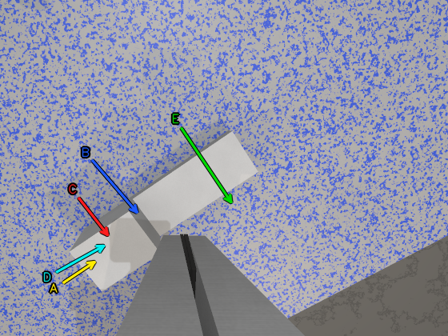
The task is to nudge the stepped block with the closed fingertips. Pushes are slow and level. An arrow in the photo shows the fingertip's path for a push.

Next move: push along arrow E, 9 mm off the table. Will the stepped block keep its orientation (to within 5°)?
No
